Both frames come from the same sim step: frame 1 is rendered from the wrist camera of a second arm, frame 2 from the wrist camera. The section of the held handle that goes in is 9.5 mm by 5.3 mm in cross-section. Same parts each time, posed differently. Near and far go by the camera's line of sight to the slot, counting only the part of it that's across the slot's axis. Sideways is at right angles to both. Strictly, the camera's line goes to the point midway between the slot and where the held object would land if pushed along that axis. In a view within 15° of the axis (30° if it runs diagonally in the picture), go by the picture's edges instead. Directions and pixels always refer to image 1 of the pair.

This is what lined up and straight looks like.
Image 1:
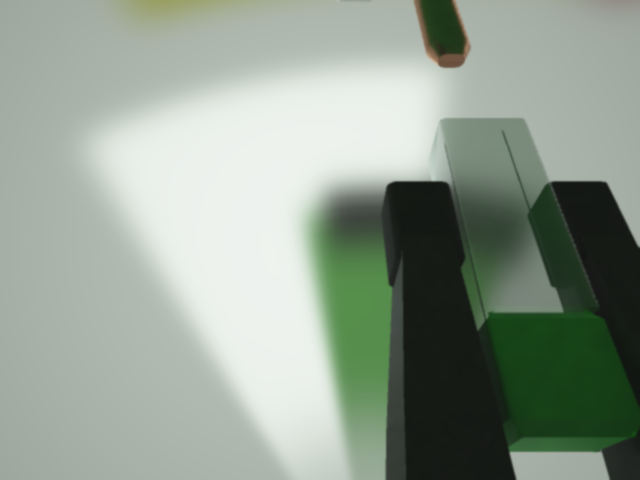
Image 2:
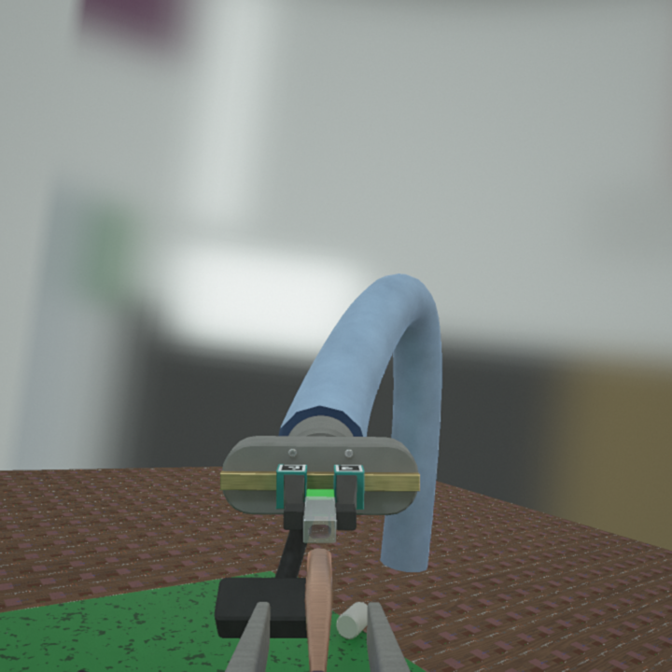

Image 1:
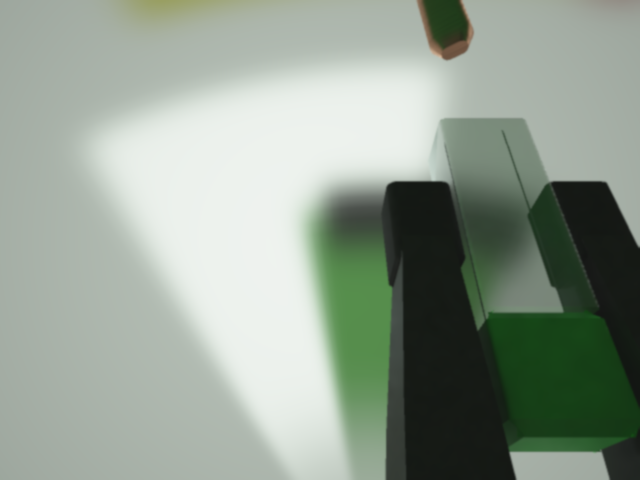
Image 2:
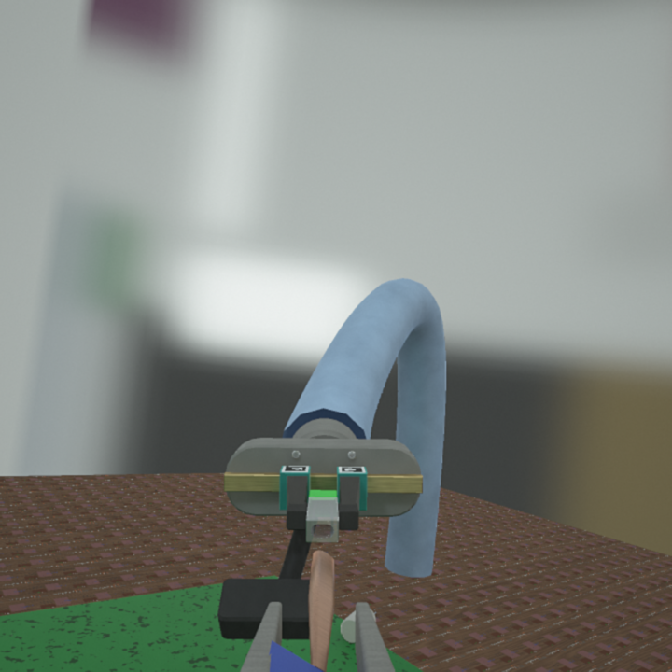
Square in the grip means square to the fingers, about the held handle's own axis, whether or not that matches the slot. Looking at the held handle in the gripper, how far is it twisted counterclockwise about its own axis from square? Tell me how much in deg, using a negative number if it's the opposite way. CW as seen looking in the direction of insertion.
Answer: -30
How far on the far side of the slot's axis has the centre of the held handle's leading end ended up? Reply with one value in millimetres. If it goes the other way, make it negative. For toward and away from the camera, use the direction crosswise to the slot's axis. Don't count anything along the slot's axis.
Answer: -1
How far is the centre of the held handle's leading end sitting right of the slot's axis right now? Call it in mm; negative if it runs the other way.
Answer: 1
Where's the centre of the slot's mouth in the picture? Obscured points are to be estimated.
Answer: (474, 140)
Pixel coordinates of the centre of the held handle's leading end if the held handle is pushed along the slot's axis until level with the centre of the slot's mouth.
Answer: (480, 135)
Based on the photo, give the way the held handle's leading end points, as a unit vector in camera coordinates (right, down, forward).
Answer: [0.01, 0.81, -0.59]

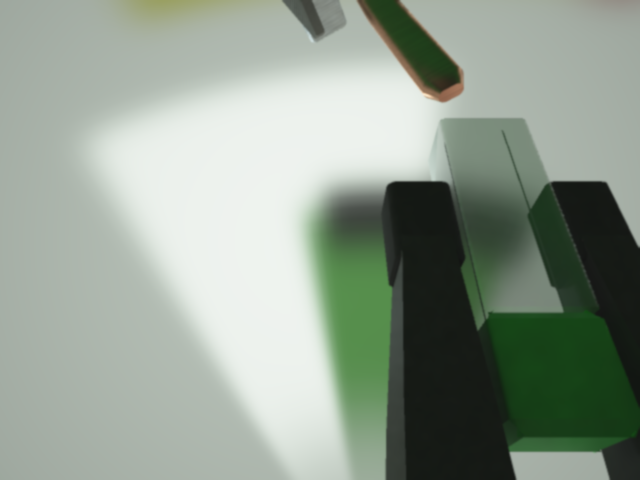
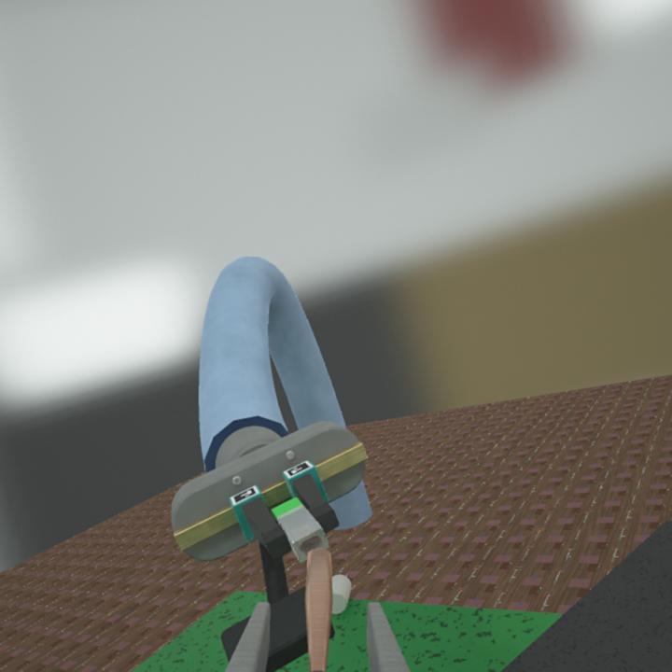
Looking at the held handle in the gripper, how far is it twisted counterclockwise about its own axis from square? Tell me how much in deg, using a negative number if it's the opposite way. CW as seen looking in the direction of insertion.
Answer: 0
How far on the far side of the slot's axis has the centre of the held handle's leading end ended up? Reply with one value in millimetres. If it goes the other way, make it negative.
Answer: 4
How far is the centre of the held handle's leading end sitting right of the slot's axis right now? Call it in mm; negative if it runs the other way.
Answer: -2
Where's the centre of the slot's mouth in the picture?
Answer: (474, 140)
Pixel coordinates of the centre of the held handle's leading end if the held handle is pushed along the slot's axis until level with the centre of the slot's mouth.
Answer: (468, 157)
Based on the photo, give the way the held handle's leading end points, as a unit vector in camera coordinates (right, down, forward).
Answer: [0.25, 0.73, -0.63]

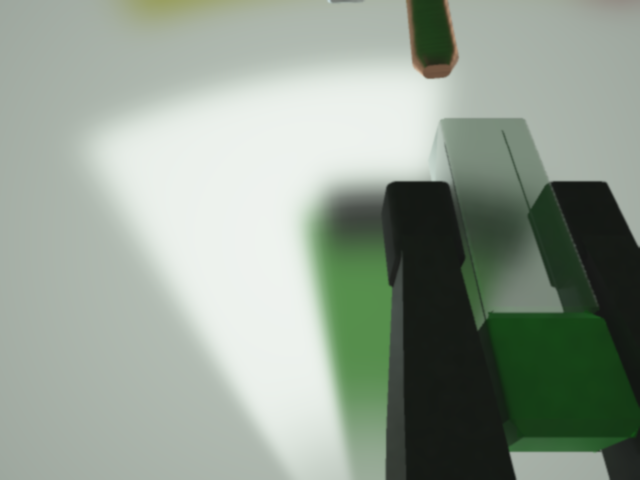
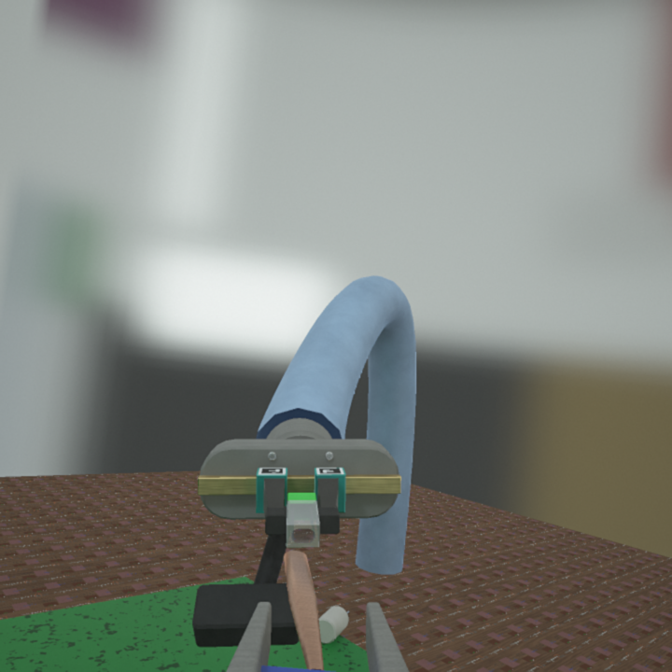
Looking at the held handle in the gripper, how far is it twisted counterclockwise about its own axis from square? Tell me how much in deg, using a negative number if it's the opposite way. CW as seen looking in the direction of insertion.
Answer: -9
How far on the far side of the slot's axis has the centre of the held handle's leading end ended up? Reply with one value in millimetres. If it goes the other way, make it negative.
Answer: -2
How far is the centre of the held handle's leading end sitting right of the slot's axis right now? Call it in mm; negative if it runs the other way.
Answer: -3
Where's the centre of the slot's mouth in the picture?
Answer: (474, 140)
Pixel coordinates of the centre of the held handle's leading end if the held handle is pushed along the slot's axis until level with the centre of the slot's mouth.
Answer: (453, 138)
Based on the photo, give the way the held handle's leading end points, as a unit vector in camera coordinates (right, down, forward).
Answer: [-0.07, 0.81, -0.58]
